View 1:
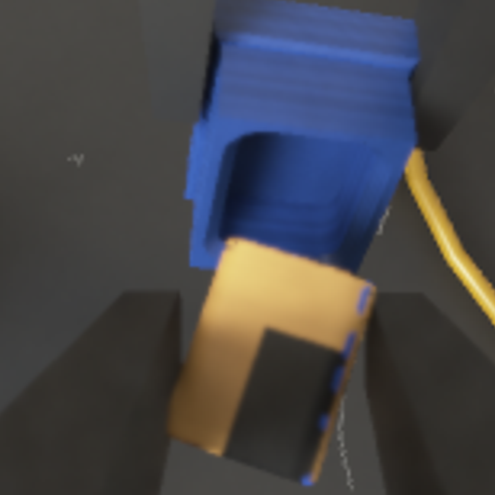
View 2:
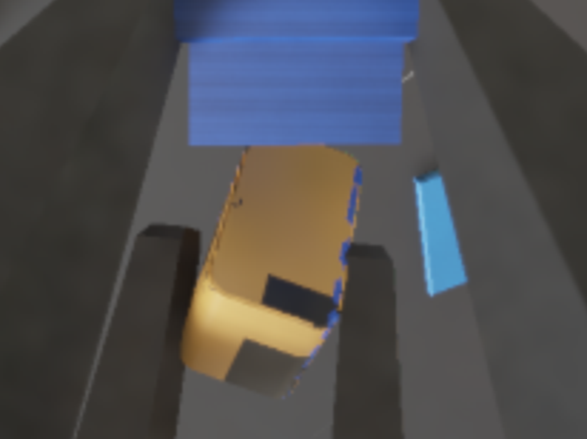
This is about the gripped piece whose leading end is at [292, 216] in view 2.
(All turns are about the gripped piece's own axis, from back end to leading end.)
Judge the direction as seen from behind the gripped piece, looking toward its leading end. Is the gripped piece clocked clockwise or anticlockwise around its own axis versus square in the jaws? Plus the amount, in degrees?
4° anticlockwise
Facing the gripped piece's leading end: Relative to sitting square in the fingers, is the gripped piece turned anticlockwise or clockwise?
Clockwise
